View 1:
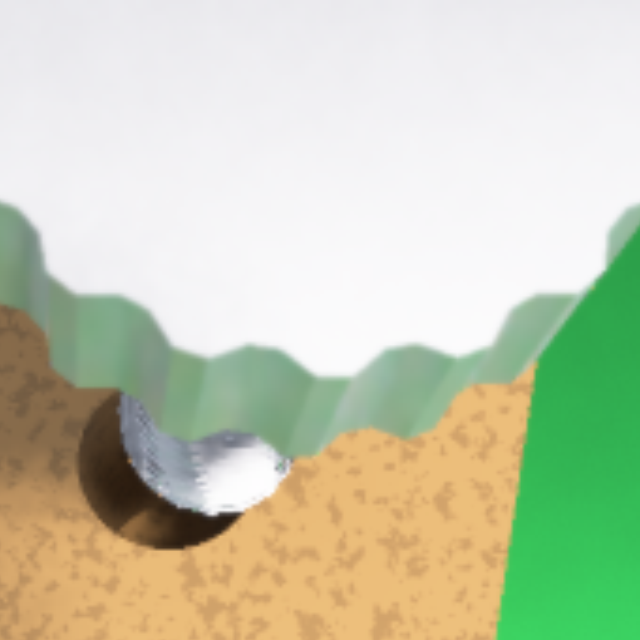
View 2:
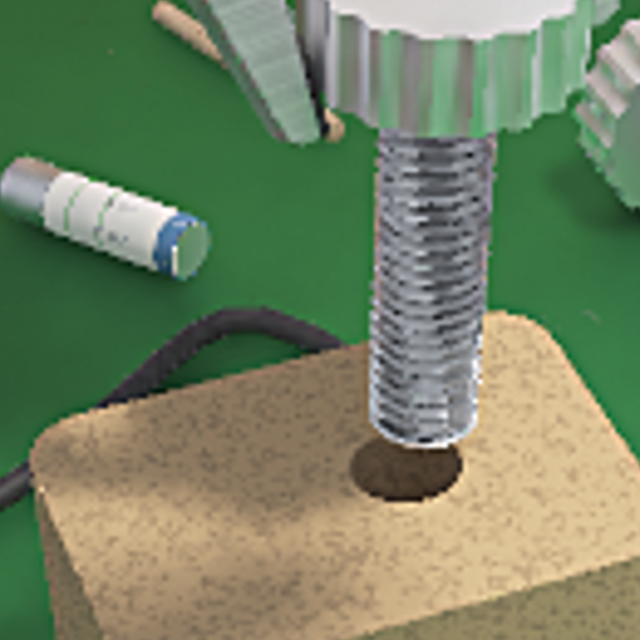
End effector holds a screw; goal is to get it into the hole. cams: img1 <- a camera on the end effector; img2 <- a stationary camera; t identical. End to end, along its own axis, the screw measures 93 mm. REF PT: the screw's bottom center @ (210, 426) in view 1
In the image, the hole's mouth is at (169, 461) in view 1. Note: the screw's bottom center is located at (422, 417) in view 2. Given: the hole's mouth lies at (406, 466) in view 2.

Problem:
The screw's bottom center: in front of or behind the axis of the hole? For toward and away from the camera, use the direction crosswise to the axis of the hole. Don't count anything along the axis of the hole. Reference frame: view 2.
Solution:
behind
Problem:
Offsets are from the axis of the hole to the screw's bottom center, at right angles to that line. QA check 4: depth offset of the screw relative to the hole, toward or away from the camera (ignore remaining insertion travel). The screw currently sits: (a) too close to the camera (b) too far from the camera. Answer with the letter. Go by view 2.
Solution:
b
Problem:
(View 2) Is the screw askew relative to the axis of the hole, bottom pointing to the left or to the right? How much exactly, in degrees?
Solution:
4° left
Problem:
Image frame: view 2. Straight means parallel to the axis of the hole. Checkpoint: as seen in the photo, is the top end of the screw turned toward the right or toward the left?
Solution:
right
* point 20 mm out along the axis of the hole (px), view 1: (165, 402)
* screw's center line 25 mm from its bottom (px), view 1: (228, 352)
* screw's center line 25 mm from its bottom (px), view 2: (428, 304)
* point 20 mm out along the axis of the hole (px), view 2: (401, 378)
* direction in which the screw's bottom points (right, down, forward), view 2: [-0.06, 0.74, 0.67]
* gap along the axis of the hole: 8 mm
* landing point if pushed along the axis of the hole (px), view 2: (424, 453)
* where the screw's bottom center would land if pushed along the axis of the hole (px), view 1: (210, 450)
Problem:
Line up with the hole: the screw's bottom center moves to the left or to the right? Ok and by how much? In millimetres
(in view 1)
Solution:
5 mm left
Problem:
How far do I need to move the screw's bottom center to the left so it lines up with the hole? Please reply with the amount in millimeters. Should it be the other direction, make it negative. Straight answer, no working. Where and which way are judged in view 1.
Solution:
5
